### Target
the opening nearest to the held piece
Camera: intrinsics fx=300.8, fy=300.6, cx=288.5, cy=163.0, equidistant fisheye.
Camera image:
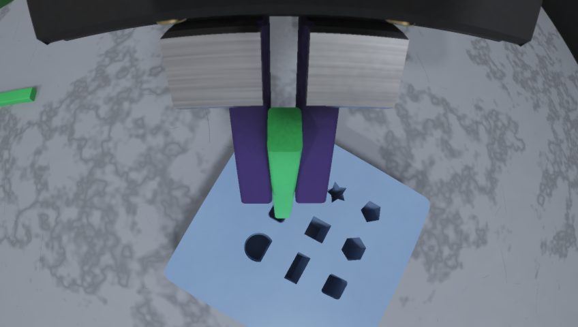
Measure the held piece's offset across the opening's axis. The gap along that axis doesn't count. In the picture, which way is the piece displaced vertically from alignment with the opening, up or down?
Down

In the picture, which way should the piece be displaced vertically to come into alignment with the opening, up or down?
Up

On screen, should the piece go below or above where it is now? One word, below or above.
above

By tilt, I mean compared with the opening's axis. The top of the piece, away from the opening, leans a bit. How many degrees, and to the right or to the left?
5° to the left

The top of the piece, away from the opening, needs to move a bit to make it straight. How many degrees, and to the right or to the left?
5° to the right

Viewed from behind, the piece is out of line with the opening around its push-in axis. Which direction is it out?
Counterclockwise

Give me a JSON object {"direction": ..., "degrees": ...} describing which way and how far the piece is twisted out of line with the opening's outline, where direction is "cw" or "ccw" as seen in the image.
{"direction": "ccw", "degrees": 29}

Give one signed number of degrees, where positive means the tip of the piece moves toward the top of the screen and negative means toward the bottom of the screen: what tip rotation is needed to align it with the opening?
4

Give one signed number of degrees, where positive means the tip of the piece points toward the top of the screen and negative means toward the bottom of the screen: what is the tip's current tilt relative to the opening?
-4
